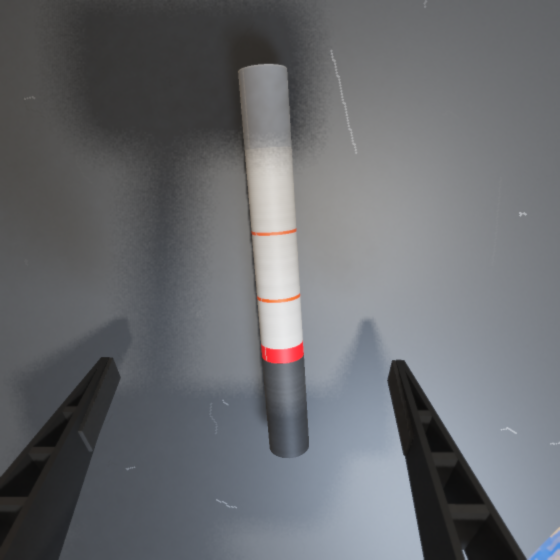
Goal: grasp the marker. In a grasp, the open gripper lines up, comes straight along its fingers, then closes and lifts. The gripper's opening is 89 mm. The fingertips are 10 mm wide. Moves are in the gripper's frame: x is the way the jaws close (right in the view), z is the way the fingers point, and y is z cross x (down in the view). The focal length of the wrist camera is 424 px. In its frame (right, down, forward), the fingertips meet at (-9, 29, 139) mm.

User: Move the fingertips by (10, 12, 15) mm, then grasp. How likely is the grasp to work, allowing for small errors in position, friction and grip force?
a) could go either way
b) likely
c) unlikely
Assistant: a

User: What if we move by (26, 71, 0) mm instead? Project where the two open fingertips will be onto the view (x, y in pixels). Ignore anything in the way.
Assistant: (217, 474) and (424, 477)
